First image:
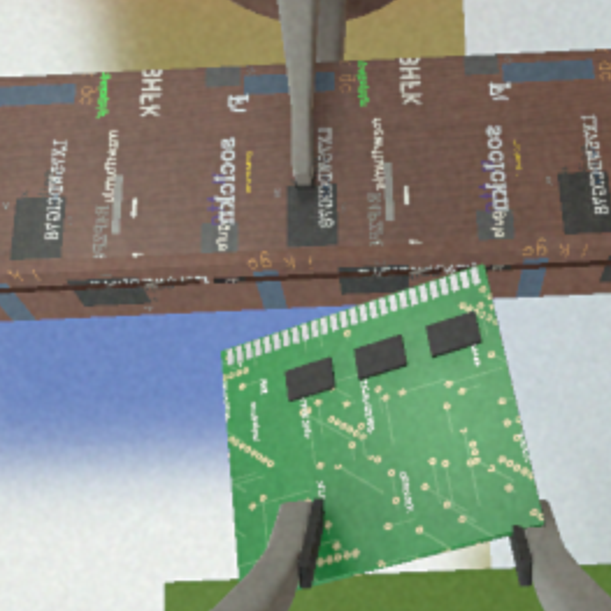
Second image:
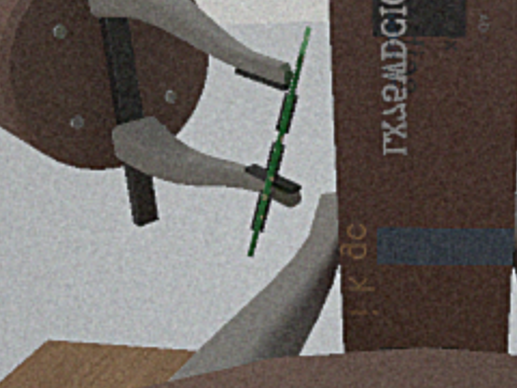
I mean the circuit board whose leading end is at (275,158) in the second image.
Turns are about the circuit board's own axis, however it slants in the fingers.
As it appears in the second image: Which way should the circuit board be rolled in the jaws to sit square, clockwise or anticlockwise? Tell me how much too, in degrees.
17° anticlockwise
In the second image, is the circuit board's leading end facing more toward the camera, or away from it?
Toward
